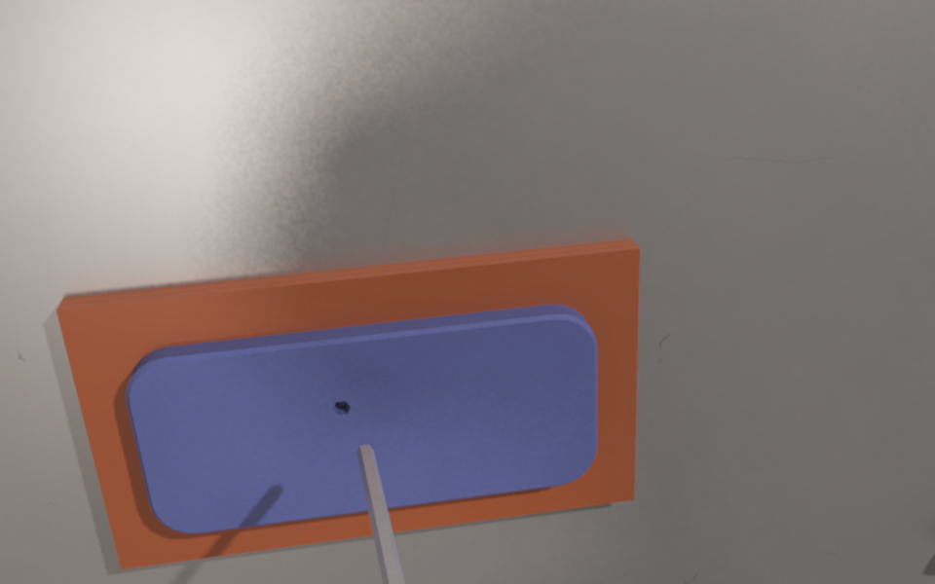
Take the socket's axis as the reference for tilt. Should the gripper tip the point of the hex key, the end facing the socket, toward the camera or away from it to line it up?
Toward the camera

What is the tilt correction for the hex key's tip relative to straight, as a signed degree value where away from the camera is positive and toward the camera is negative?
-4°

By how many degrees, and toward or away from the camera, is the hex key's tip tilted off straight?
4 degrees, away from the camera.

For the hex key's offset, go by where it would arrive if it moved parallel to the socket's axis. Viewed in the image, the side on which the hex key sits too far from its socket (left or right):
Right

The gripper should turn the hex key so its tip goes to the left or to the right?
So the tip goes to the right.

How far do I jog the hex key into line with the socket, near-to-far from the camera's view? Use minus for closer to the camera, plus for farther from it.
+4.6 mm

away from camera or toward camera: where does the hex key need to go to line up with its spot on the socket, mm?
away from camera, 4.6 mm
